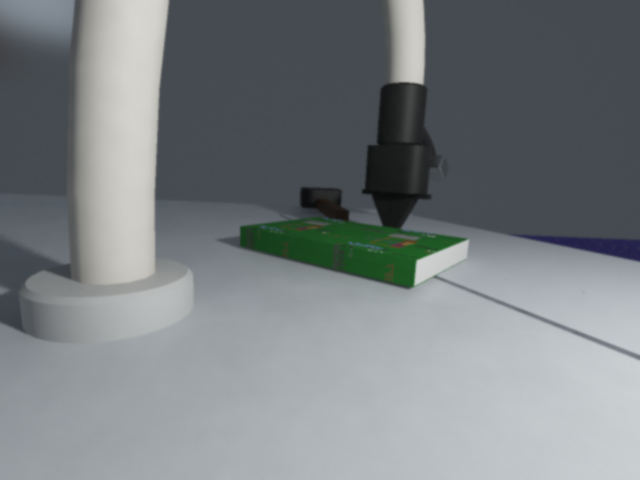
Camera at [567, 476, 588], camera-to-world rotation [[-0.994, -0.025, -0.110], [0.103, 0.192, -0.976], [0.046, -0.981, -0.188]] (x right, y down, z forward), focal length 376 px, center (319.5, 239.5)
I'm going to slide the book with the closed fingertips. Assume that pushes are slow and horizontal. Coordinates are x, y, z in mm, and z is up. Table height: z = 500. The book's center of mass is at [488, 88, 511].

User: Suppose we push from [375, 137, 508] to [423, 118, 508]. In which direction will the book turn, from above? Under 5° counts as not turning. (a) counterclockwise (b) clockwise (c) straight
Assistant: c
